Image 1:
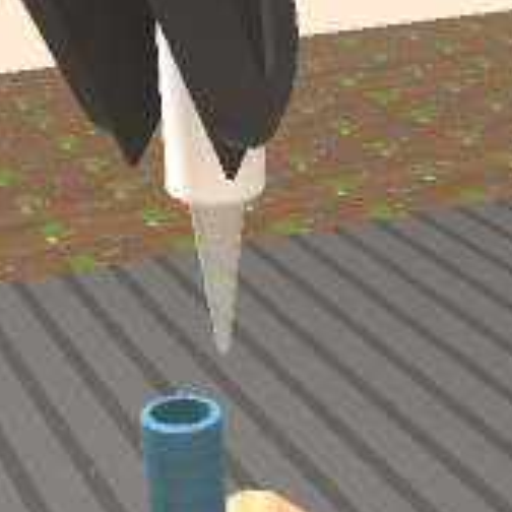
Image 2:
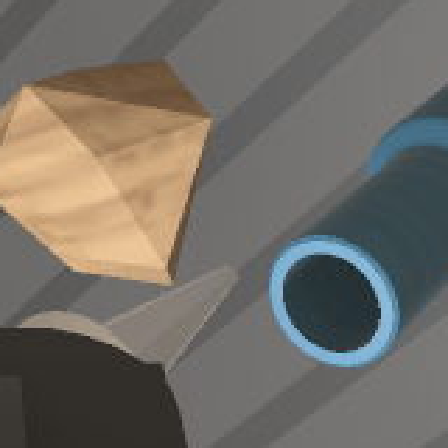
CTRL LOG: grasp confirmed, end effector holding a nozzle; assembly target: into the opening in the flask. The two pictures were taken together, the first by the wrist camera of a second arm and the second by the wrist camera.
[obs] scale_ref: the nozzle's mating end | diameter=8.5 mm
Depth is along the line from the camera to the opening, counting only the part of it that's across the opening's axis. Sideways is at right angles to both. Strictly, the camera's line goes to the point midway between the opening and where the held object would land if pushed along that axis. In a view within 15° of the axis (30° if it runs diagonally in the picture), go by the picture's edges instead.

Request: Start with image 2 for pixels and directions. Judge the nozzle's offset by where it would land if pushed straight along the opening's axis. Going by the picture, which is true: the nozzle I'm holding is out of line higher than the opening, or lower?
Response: higher
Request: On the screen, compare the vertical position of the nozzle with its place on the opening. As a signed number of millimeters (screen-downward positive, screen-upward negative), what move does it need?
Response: +7.9 mm
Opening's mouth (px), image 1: [180, 411]
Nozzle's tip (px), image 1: [223, 351]
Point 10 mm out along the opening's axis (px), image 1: [177, 353]
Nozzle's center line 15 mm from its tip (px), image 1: [219, 259]
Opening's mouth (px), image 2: [330, 303]
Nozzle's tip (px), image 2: [229, 274]
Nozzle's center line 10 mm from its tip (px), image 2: [176, 317]
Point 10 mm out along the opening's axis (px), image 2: [284, 346]
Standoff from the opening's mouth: 8.5 mm
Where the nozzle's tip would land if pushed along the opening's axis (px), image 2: [270, 241]
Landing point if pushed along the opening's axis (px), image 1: [225, 400]
